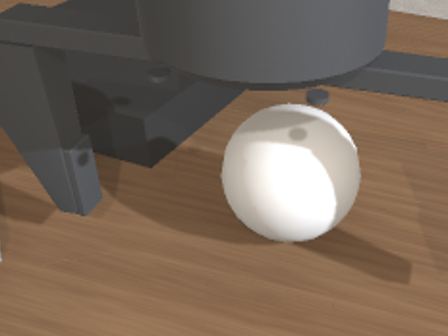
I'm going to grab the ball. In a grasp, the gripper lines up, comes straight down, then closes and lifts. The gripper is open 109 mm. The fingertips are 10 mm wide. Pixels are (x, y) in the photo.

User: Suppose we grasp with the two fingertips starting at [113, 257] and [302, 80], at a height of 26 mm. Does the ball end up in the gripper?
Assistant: No
